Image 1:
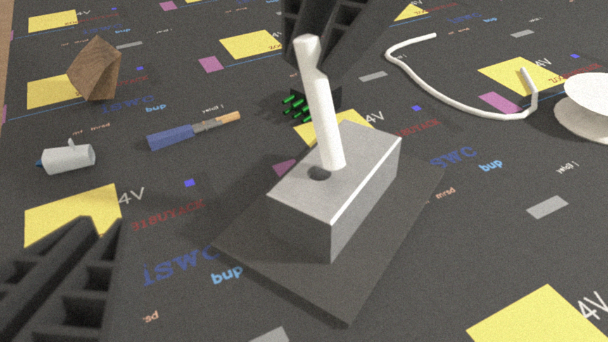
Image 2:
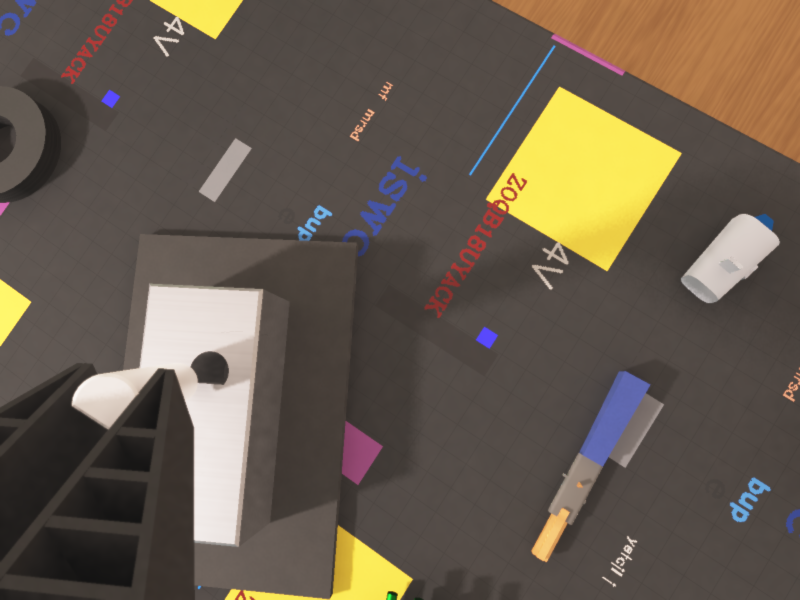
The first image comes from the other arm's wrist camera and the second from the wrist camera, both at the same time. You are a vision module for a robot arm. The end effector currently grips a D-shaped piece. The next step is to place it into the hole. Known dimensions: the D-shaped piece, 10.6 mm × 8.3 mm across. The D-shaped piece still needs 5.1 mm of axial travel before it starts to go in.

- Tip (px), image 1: (335, 164)
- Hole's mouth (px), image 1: (319, 172)
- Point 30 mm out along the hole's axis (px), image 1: (318, 117)
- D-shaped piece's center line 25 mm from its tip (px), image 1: (323, 113)
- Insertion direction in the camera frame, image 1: [0.03, 0.75, 0.66]
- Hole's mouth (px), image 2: (209, 371)
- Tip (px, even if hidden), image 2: (176, 383)
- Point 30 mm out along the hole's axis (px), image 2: (150, 369)
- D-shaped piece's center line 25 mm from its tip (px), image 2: (153, 390)
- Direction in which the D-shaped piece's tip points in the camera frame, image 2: [-0.17, 0.07, 0.98]
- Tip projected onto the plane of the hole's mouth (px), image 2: (185, 382)
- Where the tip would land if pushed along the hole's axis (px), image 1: (335, 173)
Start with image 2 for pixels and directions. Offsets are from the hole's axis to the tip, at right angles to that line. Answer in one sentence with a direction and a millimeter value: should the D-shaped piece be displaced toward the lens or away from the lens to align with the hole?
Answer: It should be displaced 6 mm toward the lens.
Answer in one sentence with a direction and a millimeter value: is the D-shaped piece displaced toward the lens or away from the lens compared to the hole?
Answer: It is displaced 6 mm away from the lens.
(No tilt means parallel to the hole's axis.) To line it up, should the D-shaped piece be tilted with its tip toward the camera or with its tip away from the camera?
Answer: Tilt it 16° with its tip toward the camera.
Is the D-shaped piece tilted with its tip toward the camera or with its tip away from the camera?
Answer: It's tilted 16° with its tip away from the camera.
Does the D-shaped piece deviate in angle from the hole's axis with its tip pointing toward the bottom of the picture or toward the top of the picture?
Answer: Up
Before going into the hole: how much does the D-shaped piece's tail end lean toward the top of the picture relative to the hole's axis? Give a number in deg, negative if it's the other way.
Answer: -3
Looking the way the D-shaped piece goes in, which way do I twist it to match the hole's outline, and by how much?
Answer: Counterclockwise, 31°
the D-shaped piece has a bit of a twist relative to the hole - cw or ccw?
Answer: cw
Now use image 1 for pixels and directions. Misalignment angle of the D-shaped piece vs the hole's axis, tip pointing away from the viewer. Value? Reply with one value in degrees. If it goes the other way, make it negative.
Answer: -10
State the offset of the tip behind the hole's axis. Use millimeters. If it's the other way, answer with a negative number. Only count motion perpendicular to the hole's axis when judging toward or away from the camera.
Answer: 0
